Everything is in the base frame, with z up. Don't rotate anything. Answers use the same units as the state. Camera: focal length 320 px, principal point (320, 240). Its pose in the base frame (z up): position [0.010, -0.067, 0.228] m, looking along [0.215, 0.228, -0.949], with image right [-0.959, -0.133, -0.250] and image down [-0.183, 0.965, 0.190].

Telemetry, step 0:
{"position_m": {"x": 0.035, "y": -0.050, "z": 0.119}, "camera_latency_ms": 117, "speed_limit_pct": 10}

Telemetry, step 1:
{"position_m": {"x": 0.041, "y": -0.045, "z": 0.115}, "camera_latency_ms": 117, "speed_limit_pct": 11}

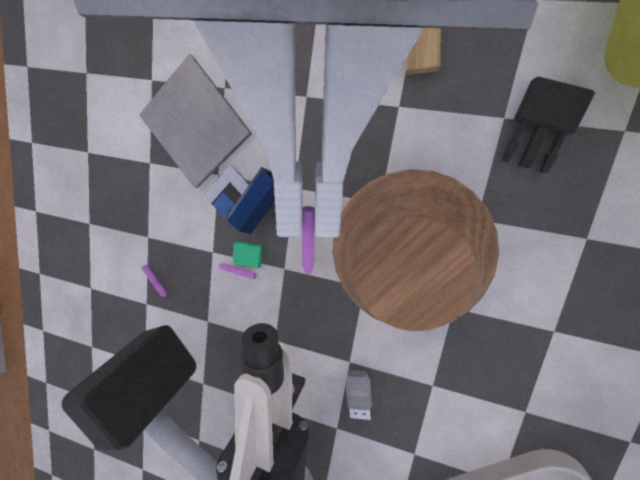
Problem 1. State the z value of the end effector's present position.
0.115 m
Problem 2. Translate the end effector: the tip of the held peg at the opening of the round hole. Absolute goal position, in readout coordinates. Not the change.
{"x": 0.054, "y": -0.019, "z": 0.127}
